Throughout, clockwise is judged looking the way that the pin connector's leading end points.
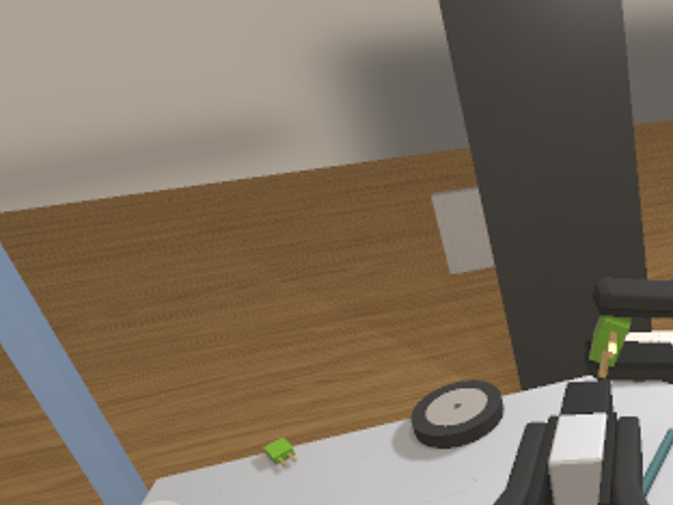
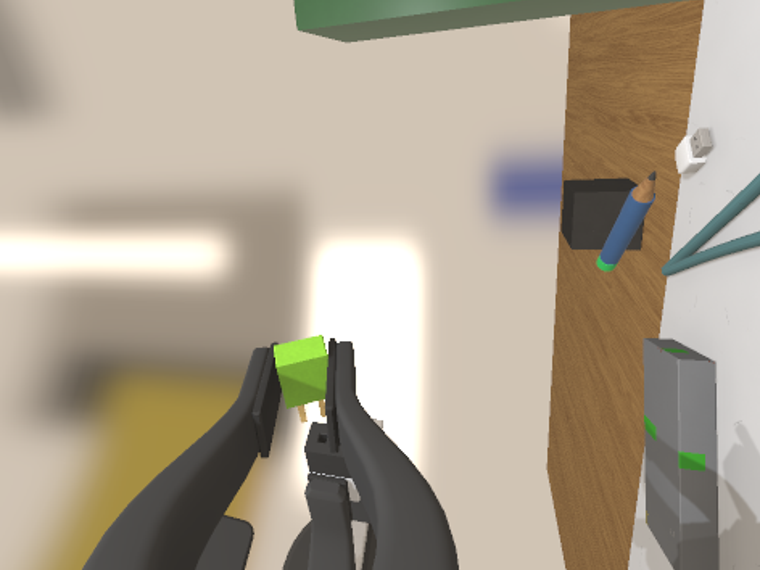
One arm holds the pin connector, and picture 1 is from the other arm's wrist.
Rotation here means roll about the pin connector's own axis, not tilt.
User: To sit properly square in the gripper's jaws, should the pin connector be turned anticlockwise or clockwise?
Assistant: clockwise

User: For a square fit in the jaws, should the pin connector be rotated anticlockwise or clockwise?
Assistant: clockwise
